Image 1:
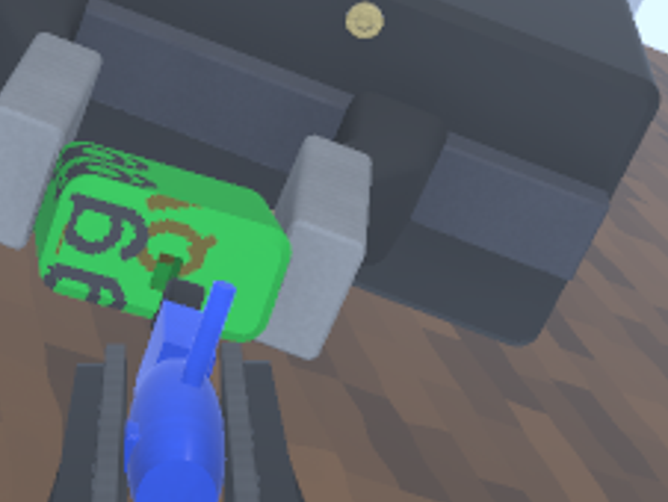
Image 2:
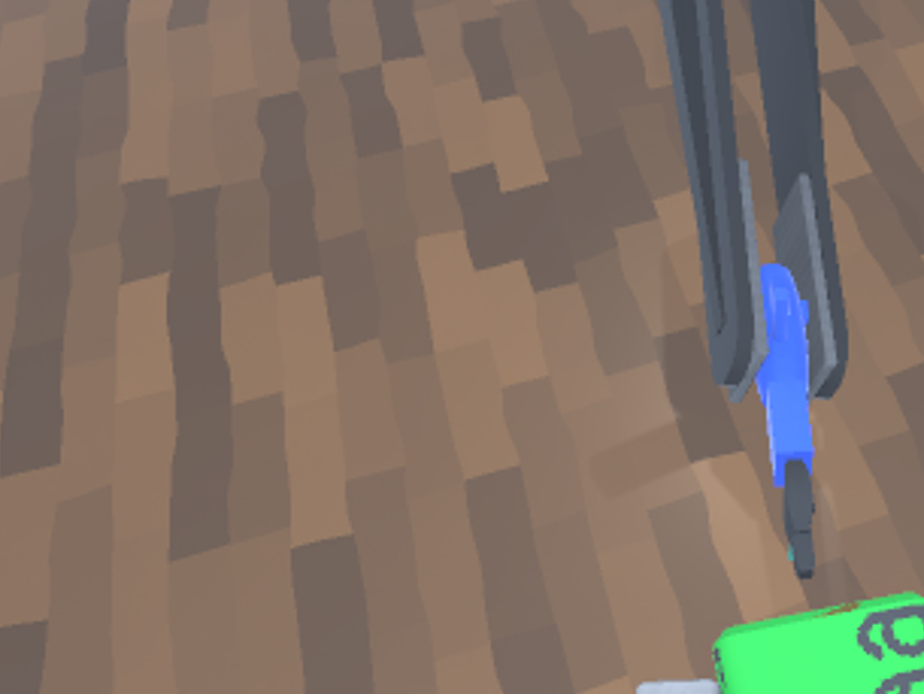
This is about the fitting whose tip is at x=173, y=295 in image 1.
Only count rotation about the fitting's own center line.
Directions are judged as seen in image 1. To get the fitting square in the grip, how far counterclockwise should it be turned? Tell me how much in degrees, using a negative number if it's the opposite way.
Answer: +19
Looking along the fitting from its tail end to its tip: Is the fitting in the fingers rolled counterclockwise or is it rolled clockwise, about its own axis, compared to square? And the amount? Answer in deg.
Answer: clockwise, 19°
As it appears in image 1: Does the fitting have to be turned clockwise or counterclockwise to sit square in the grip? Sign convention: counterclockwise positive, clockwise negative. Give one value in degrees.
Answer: +19
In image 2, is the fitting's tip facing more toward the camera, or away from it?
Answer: toward
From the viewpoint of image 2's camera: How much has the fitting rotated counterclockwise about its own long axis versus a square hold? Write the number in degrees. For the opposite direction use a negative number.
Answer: +19
